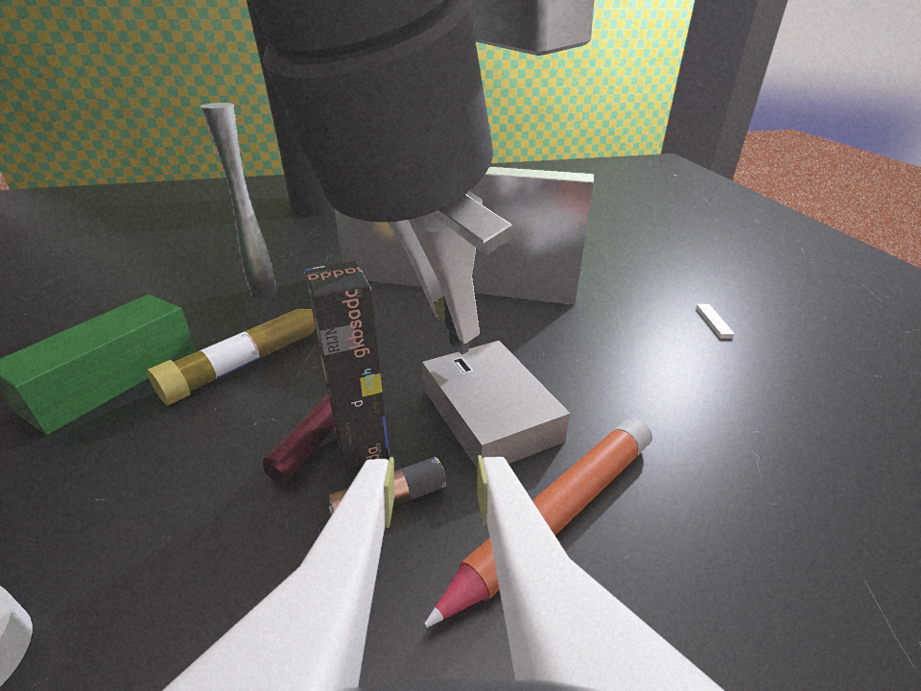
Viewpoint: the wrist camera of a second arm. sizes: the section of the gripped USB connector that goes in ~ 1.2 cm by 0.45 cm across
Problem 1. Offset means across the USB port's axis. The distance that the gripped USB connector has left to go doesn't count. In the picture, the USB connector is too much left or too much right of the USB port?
Too much left
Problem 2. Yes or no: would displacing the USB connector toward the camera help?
Yes
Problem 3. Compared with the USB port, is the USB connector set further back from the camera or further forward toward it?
Further back
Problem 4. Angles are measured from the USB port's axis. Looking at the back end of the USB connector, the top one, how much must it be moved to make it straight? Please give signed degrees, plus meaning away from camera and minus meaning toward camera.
+8.6°
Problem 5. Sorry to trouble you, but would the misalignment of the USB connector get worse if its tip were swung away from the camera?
Yes
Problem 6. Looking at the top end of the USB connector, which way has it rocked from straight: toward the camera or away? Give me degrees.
Toward the camera, 8.6°
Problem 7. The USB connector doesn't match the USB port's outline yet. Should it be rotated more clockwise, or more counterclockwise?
It should be rotated more clockwise.
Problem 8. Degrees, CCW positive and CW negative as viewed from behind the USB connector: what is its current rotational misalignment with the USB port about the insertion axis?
8.4°
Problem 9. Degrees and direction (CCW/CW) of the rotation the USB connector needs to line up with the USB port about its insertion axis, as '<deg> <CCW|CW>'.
8.4 CW
